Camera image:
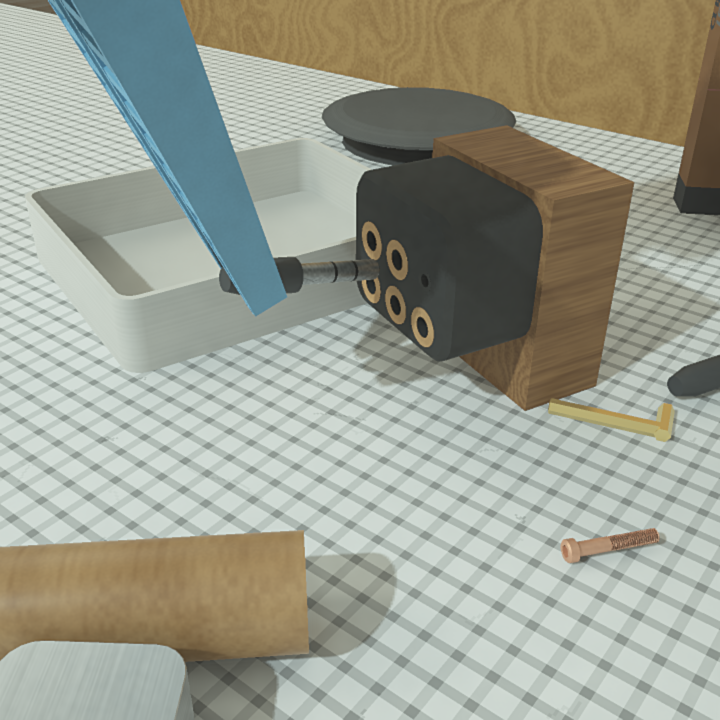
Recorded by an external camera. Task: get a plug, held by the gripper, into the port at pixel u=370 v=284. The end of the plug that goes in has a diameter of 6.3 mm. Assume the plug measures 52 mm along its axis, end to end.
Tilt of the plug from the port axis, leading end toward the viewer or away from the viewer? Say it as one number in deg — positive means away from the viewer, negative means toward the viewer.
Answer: 11
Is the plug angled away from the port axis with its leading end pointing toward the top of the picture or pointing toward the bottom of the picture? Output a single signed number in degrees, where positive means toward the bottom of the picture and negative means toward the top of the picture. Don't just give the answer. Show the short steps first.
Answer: Leading end at (375, 269)
50 mm back along its center line: (232, 278)
If it were straight, that would be at (225, 305)
The difference has a component of 23.6 px toward the top of the picture
At about 3.55 px/mm, that's 23.6 / 3.55 = 6.6 mm
Its back end leans asin(6.6 / 50) = 8° that way, so its leading end points toward the bottom of the picture
Final answer: 8
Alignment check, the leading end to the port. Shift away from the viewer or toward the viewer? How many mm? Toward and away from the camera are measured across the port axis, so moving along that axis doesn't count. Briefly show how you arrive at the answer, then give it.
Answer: Leading end at (375, 269), port at (370, 284)
Gap along the axis ≈ 3.6 mm
Pushed straight in, it lands at (385, 266)
Its miss has a component of 18.4 px toward the viewer
Scale that way ≈ 1.41 px/mm
Offset = 18.4 / 1.41 = 13.0 mm
Final answer: Away, 13.0 mm
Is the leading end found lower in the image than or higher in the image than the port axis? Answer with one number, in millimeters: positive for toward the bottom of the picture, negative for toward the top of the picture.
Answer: -4.5
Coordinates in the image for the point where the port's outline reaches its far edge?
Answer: (366, 285)
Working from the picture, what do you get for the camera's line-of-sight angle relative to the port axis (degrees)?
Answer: 64°
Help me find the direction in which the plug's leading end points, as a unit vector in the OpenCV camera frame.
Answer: [0.81, -0.12, 0.58]
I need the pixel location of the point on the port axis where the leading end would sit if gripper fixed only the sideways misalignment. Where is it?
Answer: (361, 287)
